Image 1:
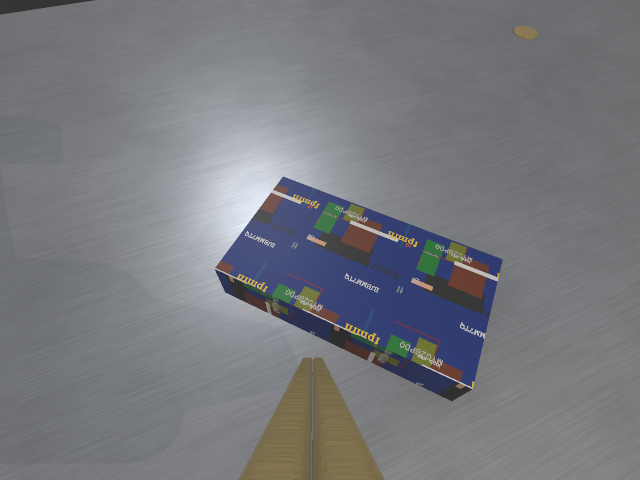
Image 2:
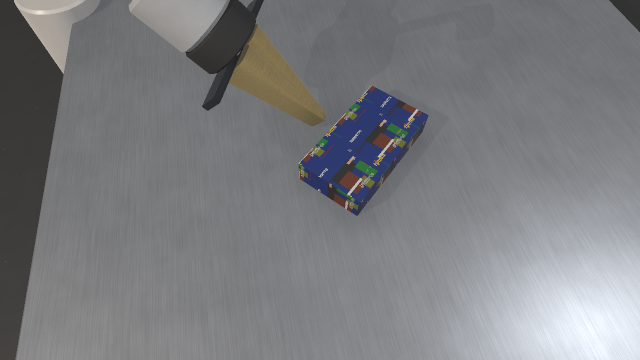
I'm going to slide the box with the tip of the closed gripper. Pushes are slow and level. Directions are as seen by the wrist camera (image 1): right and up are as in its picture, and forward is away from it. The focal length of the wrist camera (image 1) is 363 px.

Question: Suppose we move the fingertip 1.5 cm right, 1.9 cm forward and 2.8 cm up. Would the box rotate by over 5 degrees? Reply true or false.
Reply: false
